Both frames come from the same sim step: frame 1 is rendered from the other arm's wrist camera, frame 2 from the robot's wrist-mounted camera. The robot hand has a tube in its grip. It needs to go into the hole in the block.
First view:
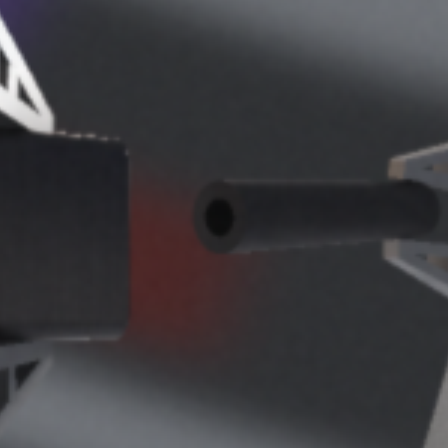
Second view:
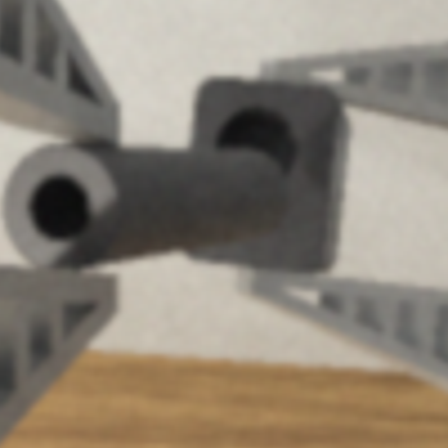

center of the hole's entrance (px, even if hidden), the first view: (86, 266)
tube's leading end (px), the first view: (219, 217)
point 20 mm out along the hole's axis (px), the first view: (177, 268)
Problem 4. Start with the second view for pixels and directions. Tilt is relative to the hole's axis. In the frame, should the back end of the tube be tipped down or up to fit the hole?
up
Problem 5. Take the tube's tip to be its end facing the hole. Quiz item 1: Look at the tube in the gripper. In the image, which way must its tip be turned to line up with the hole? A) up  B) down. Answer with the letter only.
B
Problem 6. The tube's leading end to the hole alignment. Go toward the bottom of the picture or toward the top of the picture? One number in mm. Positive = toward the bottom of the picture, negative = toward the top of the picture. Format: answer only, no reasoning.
-10
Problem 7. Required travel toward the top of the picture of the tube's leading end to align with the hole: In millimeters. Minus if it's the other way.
10
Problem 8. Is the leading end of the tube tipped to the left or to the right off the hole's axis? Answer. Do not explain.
right
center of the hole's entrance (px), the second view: (256, 147)
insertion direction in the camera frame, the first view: [-0.84, 0.00, -0.55]
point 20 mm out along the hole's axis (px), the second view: (241, 136)
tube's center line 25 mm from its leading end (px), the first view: (299, 214)
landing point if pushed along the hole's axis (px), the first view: (95, 209)
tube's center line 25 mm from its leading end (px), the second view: (197, 198)
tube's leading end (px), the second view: (246, 195)
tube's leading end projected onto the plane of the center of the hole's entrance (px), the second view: (266, 204)
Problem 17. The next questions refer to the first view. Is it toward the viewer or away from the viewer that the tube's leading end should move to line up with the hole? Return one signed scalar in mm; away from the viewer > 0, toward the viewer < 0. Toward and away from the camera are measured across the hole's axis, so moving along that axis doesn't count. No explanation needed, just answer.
2
